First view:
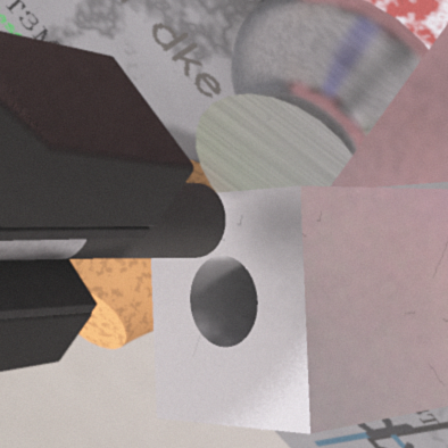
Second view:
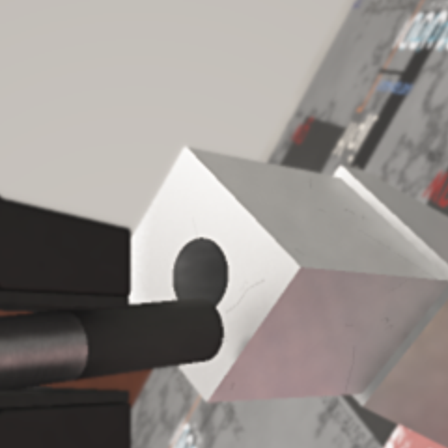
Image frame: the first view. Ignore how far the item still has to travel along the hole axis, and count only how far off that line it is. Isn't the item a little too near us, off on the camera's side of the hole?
Yes
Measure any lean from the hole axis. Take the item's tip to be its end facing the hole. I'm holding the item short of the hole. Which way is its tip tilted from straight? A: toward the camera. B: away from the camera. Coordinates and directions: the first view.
B
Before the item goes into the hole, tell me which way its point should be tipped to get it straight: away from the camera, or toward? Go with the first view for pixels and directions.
Toward
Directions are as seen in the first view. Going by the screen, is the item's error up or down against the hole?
The error is up on the screen.
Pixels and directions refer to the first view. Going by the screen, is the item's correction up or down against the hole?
The correction is down on the screen.
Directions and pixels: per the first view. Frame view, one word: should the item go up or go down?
down
